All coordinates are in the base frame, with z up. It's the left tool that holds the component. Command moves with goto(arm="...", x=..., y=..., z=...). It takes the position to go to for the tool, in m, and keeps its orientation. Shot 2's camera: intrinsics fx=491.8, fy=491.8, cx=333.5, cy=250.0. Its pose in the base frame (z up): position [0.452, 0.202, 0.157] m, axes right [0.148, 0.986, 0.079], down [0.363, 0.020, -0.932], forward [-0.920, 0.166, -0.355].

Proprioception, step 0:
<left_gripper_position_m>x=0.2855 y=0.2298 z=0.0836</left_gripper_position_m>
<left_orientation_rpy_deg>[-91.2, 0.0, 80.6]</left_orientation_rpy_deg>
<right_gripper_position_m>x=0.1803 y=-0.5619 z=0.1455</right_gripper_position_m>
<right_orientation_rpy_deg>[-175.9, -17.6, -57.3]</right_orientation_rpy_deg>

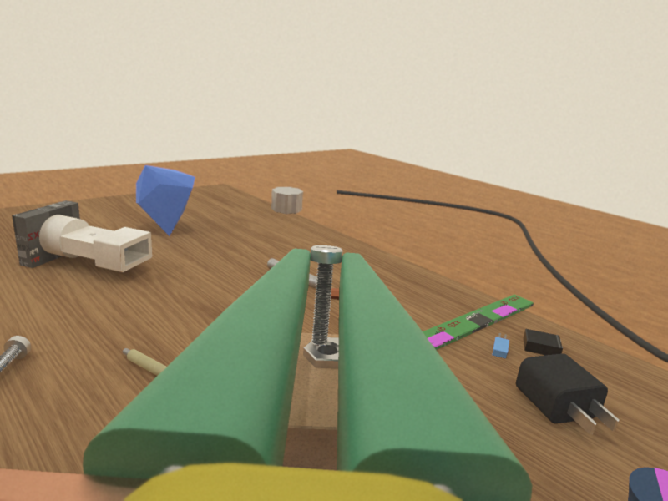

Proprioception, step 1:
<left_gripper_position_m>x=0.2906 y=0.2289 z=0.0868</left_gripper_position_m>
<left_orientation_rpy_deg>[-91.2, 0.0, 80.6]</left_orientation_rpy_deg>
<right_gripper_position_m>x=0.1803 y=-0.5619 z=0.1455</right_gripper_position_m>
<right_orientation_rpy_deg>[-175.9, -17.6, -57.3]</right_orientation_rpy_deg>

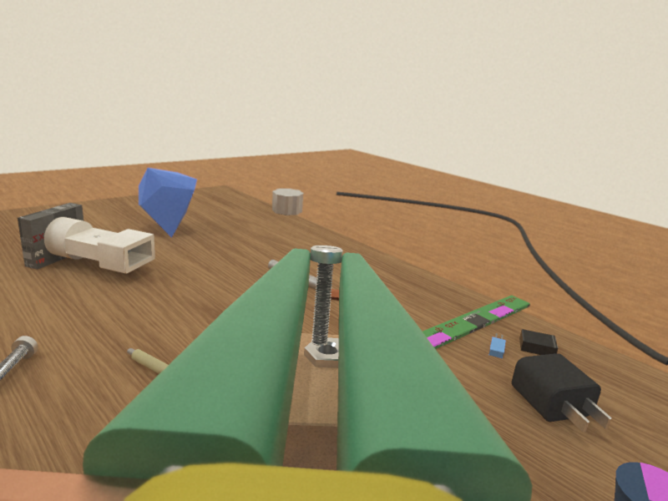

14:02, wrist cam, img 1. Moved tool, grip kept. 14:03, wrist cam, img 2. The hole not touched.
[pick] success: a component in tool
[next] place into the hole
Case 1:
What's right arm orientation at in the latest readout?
[-175.9, -17.6, -57.3]
